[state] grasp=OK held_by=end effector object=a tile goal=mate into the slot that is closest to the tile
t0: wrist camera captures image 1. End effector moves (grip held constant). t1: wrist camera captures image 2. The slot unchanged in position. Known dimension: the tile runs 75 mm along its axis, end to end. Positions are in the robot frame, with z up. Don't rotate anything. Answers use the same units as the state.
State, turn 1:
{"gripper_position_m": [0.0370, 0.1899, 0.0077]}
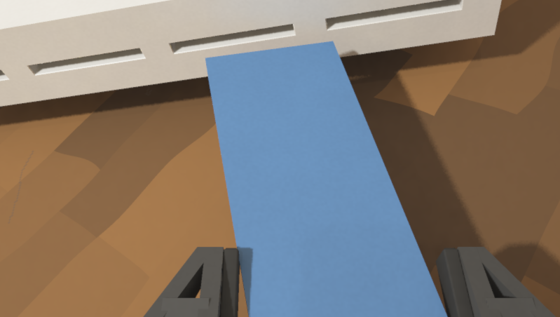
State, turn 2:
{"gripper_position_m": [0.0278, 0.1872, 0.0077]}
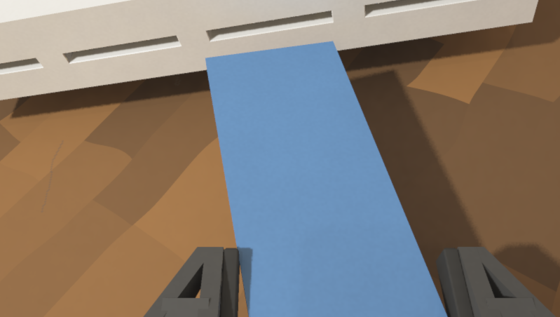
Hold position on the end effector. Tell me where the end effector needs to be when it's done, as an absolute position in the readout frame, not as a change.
[0.0278, 0.1872, 0.0077]

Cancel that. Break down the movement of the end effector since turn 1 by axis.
[-0.0092, -0.0027, 0.0000]
